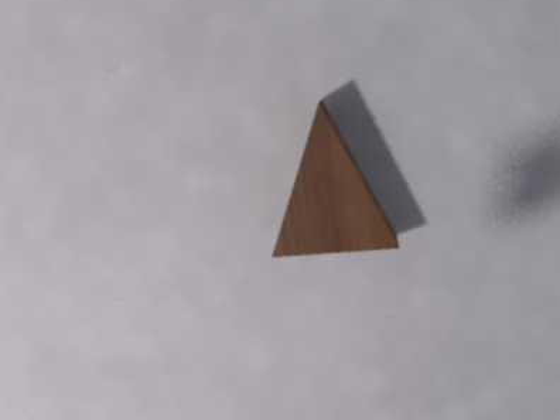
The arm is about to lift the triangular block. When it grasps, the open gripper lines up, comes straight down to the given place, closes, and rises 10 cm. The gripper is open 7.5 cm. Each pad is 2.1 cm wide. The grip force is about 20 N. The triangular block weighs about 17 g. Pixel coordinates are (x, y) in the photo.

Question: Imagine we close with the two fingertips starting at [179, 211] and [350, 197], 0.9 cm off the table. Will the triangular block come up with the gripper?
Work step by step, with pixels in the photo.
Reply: Way in: a finger hits the triangular block at [355, 228].
Answer: No.
